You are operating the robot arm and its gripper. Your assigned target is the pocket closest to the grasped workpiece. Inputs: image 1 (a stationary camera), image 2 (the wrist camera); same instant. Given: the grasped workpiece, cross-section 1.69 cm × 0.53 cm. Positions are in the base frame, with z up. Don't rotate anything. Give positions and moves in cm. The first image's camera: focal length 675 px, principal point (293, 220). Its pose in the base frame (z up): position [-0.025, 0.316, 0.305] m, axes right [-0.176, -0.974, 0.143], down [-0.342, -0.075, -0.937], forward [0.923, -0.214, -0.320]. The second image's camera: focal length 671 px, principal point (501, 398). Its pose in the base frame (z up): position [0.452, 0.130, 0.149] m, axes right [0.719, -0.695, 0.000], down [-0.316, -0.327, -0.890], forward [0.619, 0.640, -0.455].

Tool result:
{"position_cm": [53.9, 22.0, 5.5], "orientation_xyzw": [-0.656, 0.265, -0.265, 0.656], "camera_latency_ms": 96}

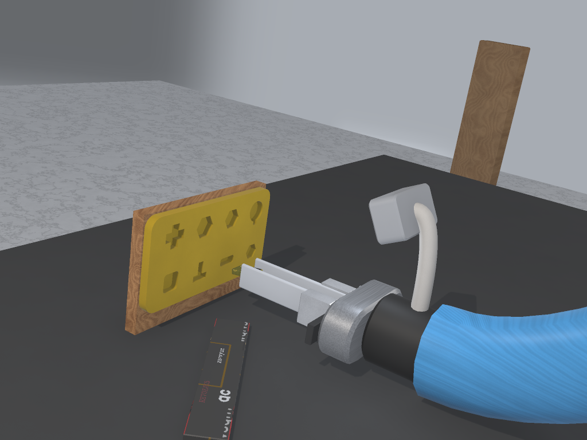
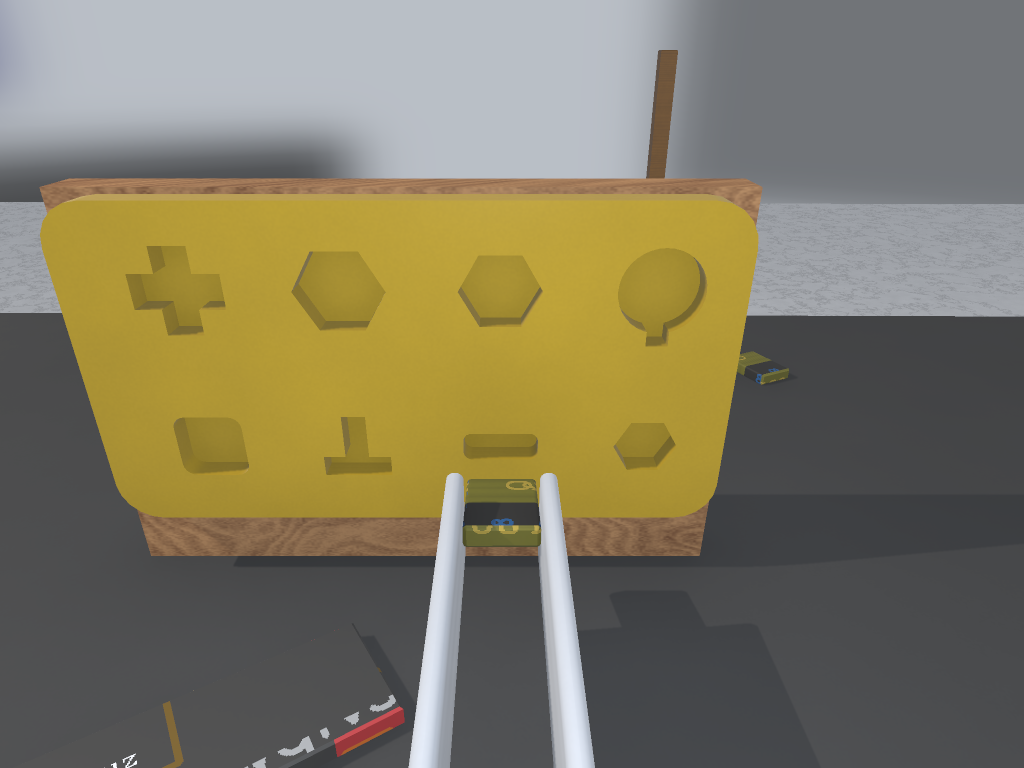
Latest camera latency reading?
96 ms

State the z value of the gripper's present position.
5.5 cm
